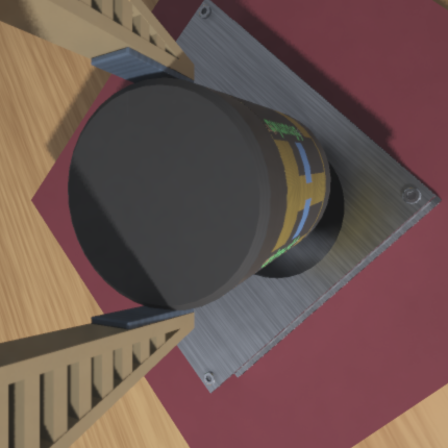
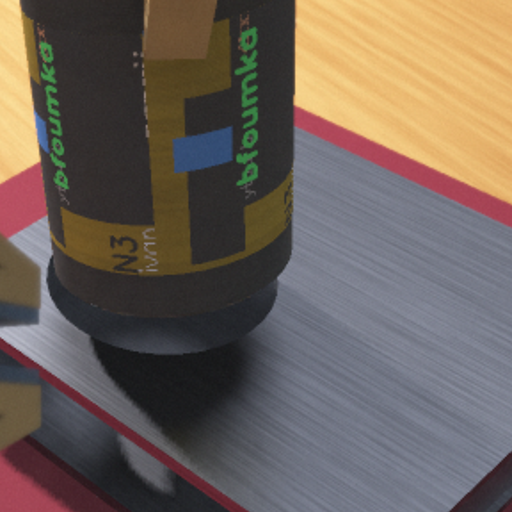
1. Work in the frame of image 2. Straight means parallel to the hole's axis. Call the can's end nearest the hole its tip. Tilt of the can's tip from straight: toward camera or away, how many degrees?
Toward, 7.4°

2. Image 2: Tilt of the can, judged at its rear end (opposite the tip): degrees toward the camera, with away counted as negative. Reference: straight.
-7.4°

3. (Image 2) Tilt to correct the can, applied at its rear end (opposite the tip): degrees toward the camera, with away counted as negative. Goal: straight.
7.4°

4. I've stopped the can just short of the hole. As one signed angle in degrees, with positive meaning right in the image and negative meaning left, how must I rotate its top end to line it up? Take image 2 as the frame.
7.5°

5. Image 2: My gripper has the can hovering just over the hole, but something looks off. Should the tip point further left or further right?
Further left.

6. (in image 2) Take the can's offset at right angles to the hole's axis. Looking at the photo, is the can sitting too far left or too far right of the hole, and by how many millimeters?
Too far right, 2.3 mm

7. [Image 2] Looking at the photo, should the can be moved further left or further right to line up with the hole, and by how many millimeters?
Further left, 2.3 mm

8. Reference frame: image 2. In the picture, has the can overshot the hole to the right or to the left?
It has overshot to the right.

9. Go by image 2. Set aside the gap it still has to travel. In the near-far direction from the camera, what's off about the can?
It's too near the camera.
